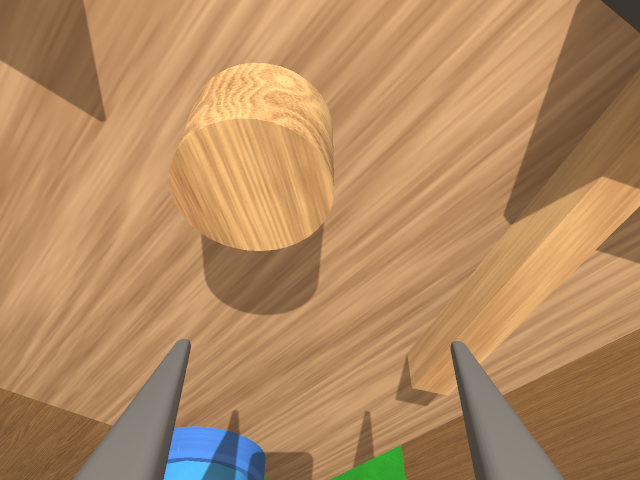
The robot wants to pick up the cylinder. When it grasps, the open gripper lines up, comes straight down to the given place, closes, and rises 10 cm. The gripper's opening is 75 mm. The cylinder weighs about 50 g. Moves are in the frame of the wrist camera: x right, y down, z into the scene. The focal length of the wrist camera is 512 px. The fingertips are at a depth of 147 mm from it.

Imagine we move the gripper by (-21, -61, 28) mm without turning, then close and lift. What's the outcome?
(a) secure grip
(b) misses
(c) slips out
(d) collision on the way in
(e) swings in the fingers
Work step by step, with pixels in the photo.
Open fingertips: (149, 149) and (368, 151)
Their height above the table: 20 mm
Way in: clear.
The fingers overlap it by 18 mm from their tips.
Width at the pads: 51 mm
Once gripped, the pads press on it about 5° from head-on.
Weight: about 50 g
Center of mass: (257, 158), 4 mm horizontally from the middle of where it's gripped
The pads can hold that.
Answer: a

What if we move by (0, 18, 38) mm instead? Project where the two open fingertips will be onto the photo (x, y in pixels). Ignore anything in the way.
(217, 371) and (424, 373)

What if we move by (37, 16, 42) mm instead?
(317, 362) and (521, 363)

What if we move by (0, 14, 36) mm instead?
(215, 360) and (425, 362)

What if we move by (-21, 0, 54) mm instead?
(172, 315) and (363, 316)

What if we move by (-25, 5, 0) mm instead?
(105, 359) and (365, 361)

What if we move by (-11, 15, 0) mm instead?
(150, 394) and (411, 396)

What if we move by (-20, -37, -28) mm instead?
(74, 209) and (397, 211)
